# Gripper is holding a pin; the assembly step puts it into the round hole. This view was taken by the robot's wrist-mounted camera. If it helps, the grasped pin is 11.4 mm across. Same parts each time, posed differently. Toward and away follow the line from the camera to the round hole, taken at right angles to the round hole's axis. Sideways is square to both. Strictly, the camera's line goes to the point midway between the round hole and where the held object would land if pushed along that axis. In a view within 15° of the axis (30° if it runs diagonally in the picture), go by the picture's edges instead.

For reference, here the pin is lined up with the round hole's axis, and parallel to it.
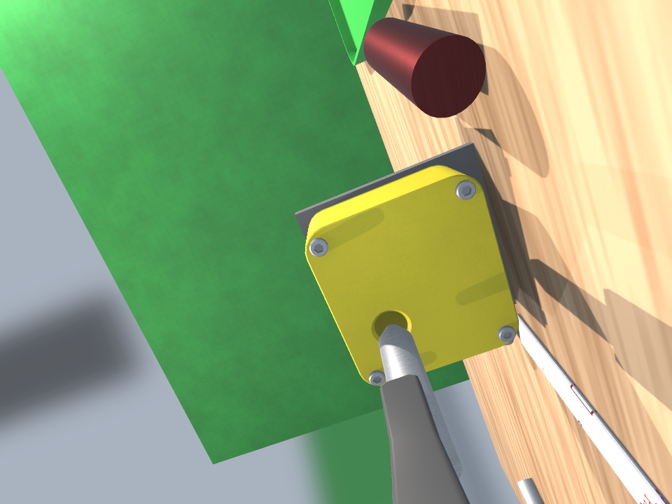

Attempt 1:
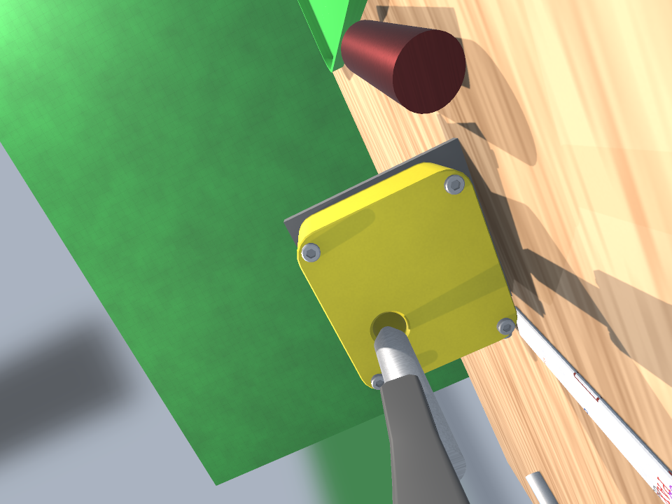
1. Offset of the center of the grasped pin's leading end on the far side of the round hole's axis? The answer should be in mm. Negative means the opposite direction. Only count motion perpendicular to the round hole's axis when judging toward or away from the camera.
1.0
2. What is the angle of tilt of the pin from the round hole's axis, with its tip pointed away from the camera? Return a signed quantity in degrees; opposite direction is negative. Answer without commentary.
0
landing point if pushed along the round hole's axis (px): (387, 333)
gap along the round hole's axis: 0.1 mm

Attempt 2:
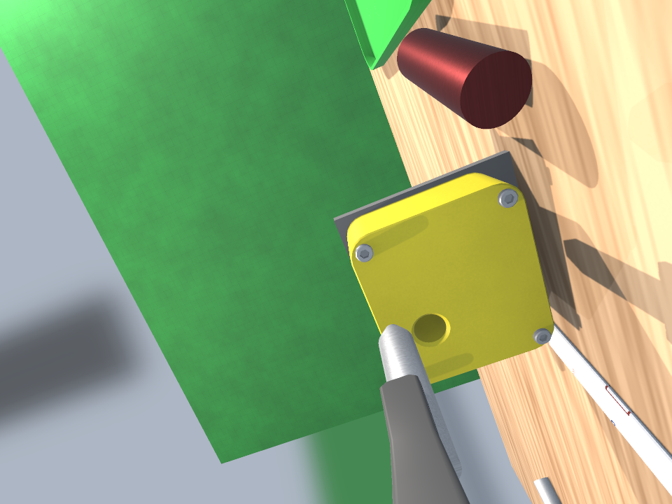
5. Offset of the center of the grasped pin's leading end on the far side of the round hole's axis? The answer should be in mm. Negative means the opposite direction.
-8.5
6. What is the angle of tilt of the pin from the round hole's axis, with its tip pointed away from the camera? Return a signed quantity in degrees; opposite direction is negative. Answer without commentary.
0
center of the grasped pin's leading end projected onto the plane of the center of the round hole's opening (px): (390, 322)
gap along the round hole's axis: 5.4 mm

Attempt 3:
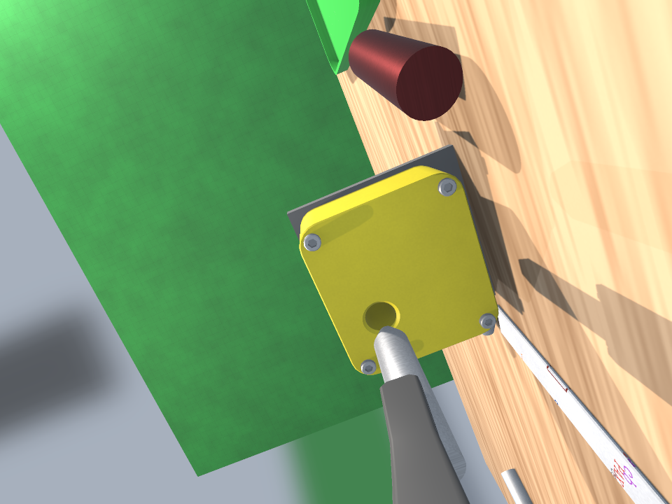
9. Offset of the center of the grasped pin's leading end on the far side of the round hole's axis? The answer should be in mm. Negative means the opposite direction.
0.1
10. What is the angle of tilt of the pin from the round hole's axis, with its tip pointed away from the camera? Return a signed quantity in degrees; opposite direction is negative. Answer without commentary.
0
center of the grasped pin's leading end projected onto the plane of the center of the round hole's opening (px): (381, 318)
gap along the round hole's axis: 10.5 mm

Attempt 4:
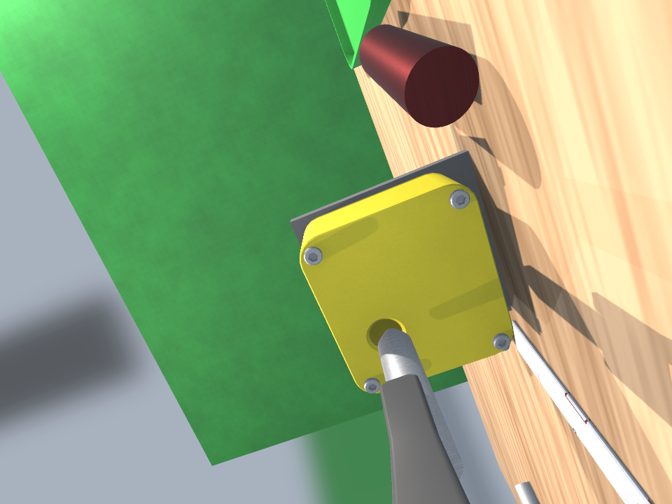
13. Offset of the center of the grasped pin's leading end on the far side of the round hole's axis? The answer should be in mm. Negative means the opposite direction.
-0.6
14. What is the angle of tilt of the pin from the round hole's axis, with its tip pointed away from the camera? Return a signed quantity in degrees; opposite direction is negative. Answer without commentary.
2
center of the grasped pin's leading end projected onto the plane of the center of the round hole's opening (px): (390, 332)
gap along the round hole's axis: 1.5 mm

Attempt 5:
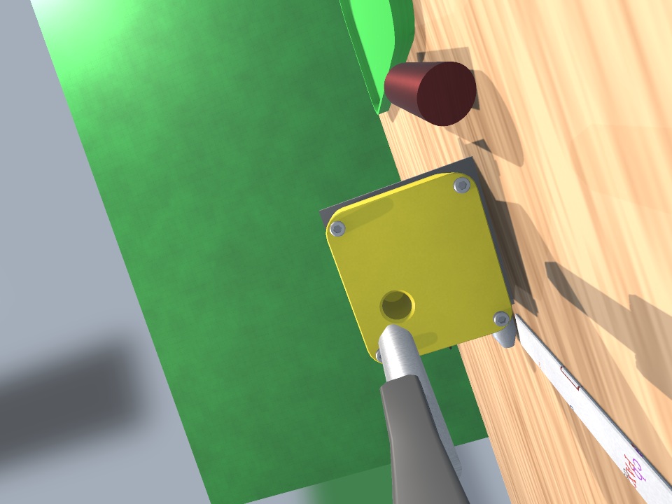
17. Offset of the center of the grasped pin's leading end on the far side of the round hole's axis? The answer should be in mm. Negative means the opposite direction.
0.4
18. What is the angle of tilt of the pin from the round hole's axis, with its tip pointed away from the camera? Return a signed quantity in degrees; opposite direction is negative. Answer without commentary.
-9
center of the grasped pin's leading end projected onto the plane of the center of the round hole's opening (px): (387, 310)
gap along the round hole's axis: 20.7 mm

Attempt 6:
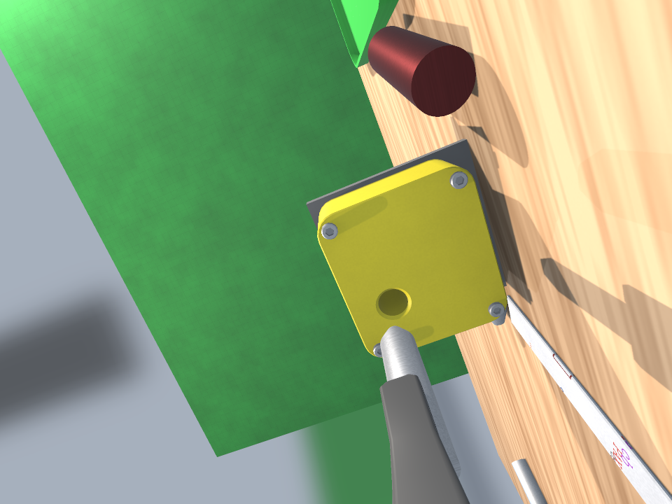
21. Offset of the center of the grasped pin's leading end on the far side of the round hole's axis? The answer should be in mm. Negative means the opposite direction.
0.1
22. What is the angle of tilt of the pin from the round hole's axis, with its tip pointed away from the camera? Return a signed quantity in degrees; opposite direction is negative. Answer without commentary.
1
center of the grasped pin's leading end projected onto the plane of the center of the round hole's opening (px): (386, 306)
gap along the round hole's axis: 19.1 mm

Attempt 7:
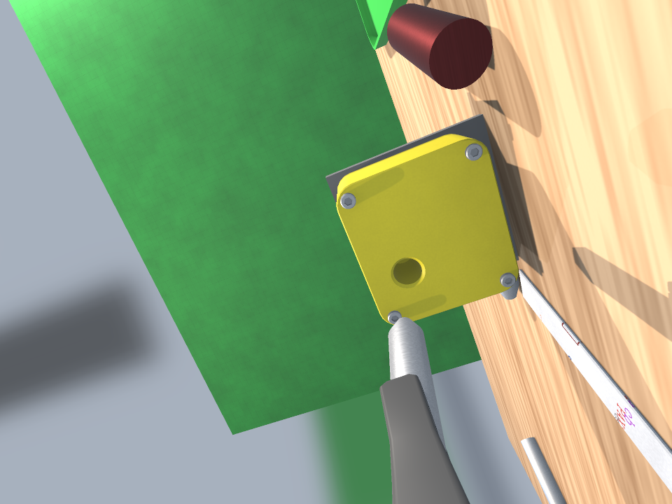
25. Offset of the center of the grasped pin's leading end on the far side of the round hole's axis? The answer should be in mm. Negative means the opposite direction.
3.0
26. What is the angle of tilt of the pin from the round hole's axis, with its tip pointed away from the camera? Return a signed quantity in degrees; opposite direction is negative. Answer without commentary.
-1
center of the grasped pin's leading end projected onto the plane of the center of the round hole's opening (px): (393, 284)
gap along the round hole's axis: 30.2 mm
